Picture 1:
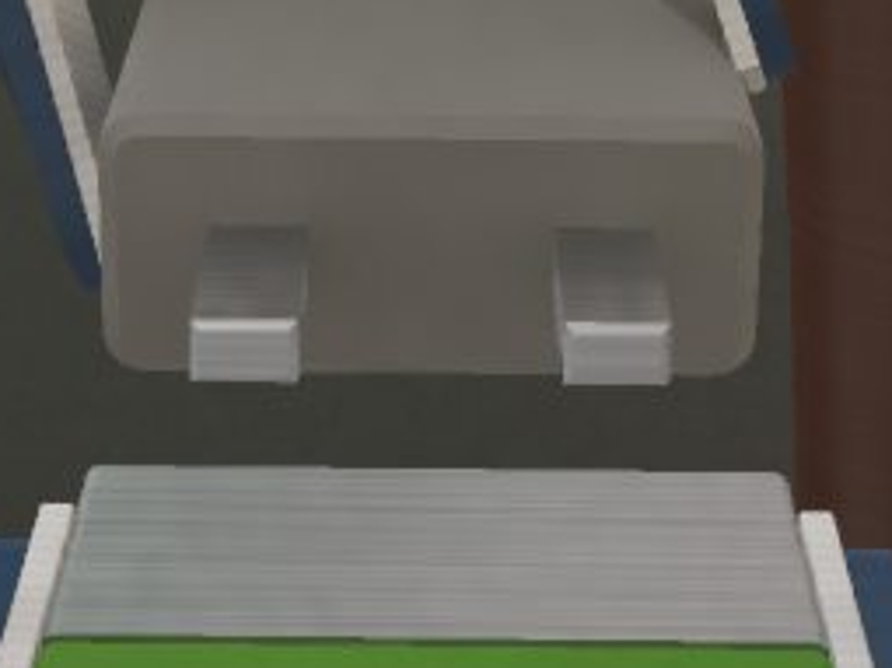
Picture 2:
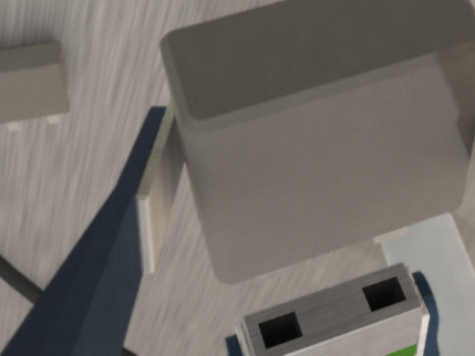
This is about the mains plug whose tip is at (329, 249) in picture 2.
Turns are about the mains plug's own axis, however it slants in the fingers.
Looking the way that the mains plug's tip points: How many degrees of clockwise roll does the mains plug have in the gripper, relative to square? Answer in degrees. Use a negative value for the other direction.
-20

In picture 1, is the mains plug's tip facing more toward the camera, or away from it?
Toward

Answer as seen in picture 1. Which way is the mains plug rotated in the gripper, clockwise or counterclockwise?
Clockwise
